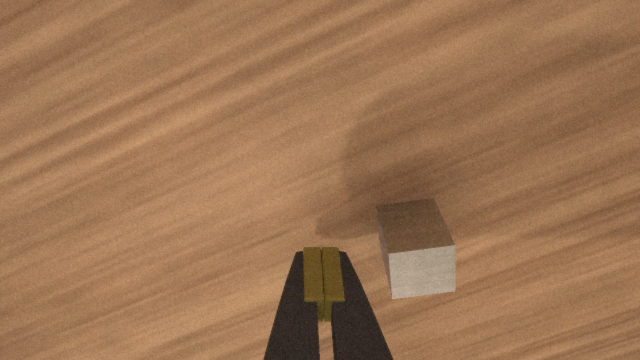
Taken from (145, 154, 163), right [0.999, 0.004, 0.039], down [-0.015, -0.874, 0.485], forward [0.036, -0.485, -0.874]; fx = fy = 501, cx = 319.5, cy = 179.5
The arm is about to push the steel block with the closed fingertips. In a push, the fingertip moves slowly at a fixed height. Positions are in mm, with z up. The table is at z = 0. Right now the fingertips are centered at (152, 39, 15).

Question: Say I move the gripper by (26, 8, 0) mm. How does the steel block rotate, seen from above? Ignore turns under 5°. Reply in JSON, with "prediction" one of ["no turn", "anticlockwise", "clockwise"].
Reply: {"prediction": "clockwise"}

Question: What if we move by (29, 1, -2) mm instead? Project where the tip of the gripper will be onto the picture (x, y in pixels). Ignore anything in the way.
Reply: (398, 250)
